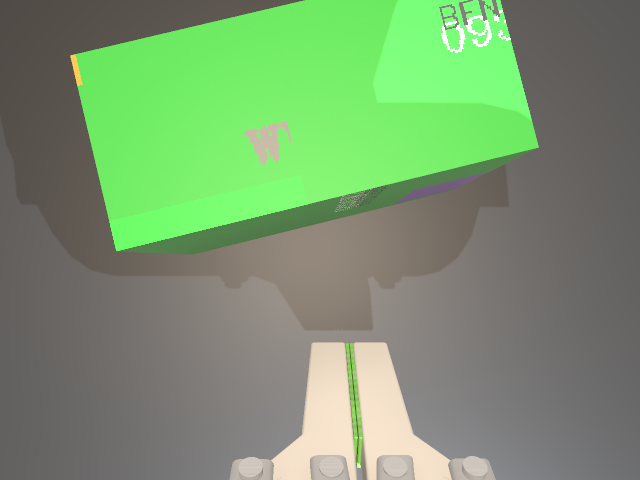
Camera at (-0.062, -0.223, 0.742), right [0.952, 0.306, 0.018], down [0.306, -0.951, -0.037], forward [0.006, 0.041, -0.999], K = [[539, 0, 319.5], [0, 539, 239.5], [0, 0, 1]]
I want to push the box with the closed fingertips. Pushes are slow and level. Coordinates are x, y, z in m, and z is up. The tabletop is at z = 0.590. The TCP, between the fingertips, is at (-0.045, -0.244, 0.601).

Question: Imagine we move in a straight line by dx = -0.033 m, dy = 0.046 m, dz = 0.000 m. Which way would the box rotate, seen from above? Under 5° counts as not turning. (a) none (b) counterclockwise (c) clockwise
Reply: c

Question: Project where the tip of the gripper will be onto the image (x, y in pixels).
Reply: (282, 151)

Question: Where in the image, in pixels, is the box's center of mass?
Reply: (306, 139)

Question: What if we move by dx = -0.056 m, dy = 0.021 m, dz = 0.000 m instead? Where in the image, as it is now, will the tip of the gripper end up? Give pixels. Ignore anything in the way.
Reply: (168, 214)

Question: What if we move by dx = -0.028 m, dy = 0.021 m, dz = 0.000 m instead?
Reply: (272, 246)
